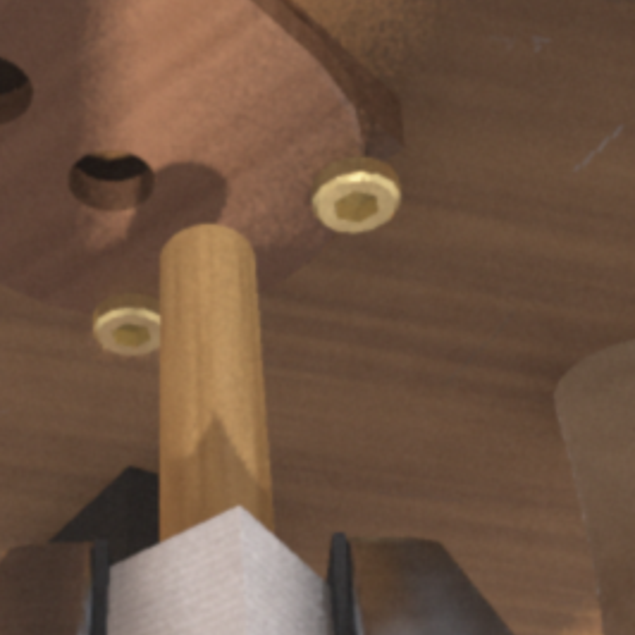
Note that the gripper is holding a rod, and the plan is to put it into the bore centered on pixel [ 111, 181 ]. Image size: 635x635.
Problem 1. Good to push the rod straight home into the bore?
No. Tilt the rod's rear end 11° away from the camera, pivoting on its leading end. Move the rod 7.0 mm left and 5.3 mm away from the camera. Then slide it straight in.
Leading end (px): x=206, y=262
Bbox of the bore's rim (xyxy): [67, 150, 155, 211]
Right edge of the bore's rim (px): x=155, y=181
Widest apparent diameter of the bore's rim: 88 px
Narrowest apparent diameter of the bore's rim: 61 px
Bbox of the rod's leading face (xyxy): [159, 224, 254, 298]
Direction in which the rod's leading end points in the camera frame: [0.03, -0.75, 0.66]
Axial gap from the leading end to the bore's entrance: 12.4 mm
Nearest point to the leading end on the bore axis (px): x=106, y=309
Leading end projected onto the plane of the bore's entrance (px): x=205, y=131
